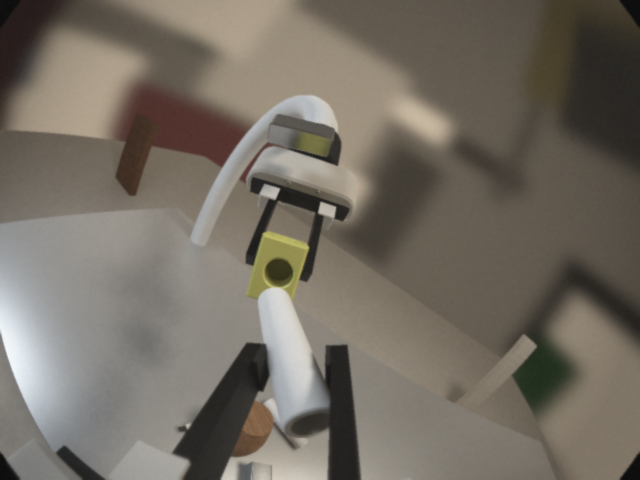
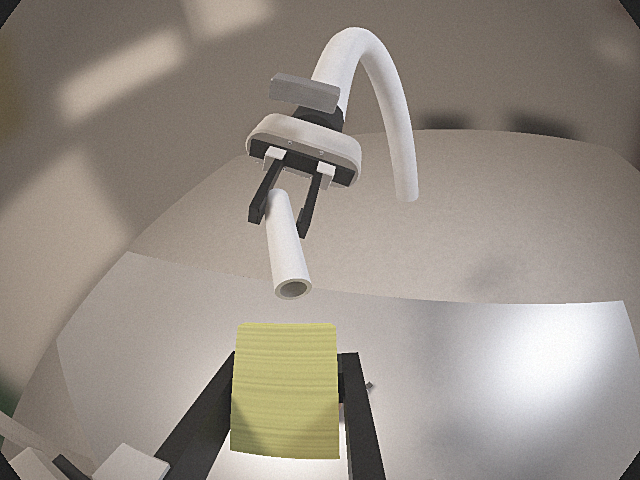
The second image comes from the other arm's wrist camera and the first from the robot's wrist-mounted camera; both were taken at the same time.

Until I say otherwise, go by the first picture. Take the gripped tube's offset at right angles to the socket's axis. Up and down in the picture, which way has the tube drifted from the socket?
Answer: Down
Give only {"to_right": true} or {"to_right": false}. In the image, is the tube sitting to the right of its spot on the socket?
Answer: {"to_right": false}
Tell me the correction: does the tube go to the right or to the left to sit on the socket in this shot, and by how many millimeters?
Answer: To the right, 2 millimeters
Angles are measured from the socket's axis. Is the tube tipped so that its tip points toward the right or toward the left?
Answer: Its tip points toward the left.
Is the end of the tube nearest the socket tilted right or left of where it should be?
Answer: left
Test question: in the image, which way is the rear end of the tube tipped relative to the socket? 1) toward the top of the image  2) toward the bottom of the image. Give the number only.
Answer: 2
